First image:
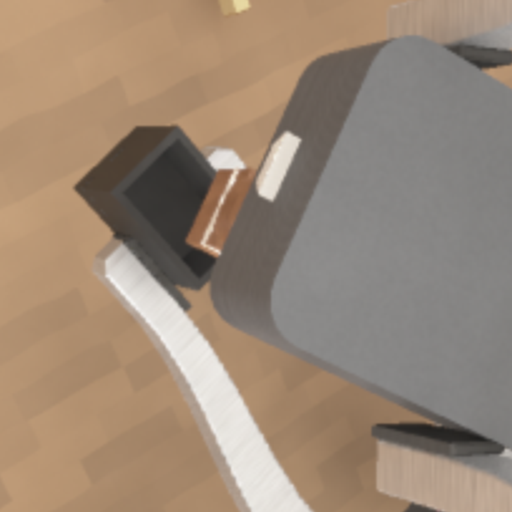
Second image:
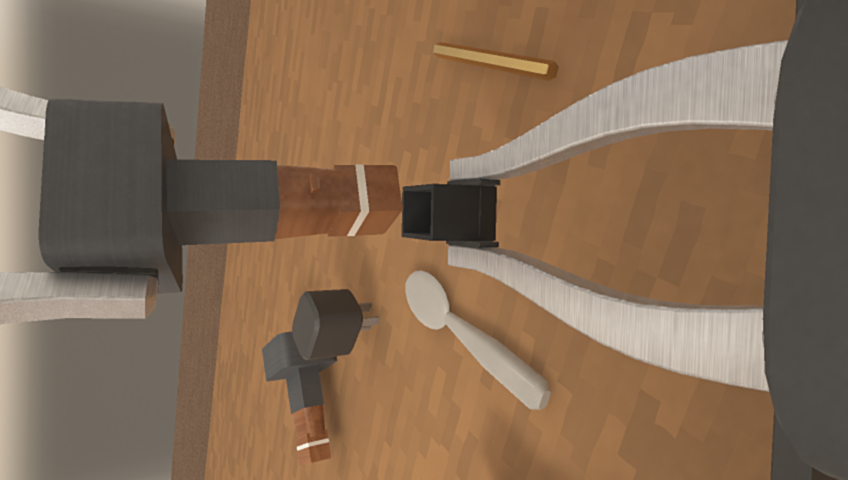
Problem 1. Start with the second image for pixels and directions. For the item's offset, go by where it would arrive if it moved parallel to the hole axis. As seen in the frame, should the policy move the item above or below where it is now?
Below

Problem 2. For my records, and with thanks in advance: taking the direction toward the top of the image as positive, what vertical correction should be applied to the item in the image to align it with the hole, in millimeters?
-3.4 mm

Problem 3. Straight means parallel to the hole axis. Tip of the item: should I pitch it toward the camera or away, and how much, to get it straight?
Away, 5°

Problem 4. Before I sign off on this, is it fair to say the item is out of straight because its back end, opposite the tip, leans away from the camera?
Yes

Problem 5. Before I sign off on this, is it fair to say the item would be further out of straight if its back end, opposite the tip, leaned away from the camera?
Yes

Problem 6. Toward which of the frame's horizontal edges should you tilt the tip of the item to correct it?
Toward the bottom edge

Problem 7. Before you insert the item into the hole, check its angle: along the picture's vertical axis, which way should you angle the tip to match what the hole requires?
Down

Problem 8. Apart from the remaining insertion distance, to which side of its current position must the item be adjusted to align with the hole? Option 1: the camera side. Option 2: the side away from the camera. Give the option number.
2
